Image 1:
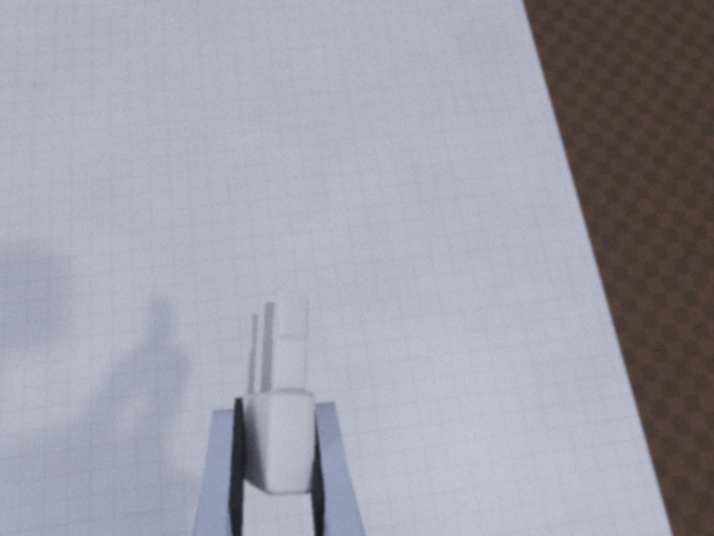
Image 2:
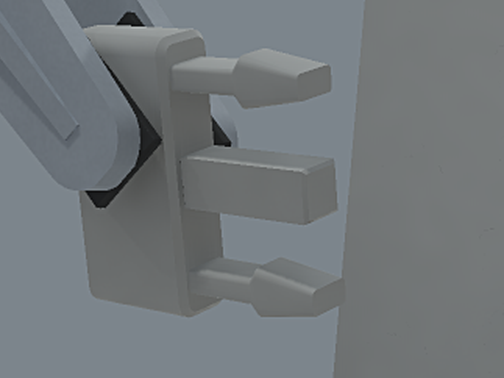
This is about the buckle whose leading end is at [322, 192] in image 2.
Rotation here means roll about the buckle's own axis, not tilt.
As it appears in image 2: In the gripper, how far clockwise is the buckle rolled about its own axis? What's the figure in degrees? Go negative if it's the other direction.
-15

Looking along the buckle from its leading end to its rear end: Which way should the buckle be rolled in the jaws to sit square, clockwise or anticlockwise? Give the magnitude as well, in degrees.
Clockwise, 15 degrees

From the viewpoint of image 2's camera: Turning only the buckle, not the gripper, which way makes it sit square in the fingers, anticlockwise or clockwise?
Clockwise
